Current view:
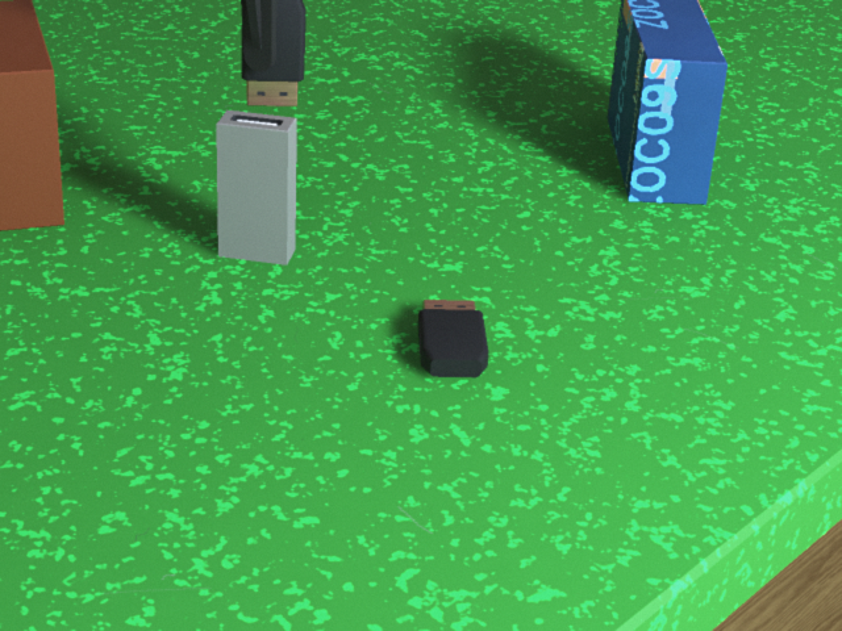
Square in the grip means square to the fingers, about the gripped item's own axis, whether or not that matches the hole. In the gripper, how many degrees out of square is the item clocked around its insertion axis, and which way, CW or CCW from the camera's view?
29.9° CCW

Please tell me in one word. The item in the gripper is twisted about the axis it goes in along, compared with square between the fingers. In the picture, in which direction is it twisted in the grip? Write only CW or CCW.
CCW

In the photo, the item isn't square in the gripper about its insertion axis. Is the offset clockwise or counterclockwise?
Counterclockwise

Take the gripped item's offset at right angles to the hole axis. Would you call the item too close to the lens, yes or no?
No

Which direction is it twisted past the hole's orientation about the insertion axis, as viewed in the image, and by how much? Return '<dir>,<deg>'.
counterclockwise,16.7

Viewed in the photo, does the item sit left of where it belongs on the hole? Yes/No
No

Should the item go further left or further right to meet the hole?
left

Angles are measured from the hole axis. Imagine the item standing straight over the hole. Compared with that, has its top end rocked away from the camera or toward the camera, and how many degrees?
Away from the camera, 3.8 degrees.

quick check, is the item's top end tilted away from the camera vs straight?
yes
